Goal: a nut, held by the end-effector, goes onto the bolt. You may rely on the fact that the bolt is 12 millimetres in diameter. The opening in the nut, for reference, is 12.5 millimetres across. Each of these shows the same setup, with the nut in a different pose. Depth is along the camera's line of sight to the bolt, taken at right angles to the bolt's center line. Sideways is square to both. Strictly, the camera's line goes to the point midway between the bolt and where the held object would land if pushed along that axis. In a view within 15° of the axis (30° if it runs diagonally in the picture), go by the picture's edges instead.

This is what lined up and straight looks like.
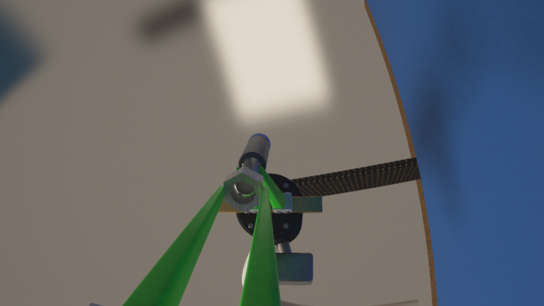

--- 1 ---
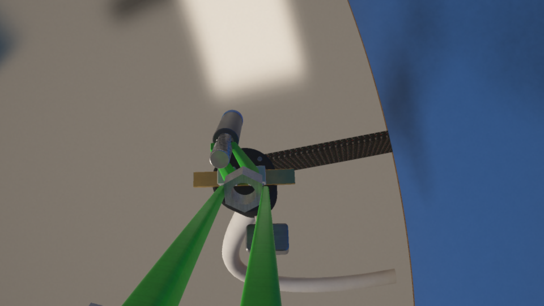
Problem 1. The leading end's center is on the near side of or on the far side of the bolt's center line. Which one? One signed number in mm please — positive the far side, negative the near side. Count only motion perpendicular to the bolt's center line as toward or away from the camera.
4.7
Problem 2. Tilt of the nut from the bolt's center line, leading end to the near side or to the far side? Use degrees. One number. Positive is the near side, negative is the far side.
0.2
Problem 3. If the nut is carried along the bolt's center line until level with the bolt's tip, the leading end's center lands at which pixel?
(245, 172)

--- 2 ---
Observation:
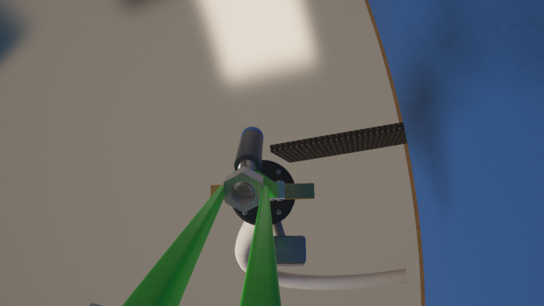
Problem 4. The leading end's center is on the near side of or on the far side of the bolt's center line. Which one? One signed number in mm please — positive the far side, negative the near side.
-6.7
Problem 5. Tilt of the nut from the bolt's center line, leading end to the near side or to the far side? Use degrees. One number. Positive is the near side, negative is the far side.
-7.0
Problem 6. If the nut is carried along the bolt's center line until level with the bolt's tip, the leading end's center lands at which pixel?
(245, 184)

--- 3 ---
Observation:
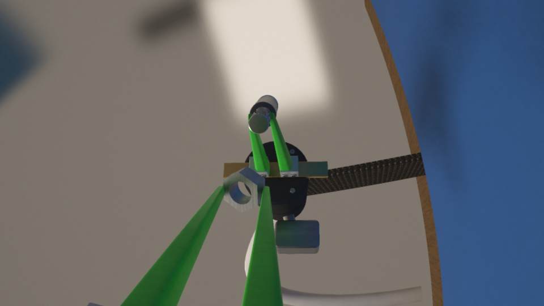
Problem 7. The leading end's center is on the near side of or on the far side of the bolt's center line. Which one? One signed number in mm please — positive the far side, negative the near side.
29.5
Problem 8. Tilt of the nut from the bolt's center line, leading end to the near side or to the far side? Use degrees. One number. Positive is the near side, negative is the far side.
7.3
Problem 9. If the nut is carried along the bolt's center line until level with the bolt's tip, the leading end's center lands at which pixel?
(252, 174)

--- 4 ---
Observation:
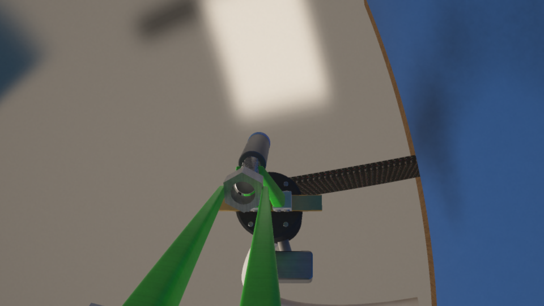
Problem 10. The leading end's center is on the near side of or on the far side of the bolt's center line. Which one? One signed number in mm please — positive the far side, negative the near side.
0.2
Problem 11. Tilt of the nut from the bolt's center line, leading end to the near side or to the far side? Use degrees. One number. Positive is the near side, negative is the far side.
-0.4
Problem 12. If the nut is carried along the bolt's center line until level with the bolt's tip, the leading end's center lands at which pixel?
(245, 185)
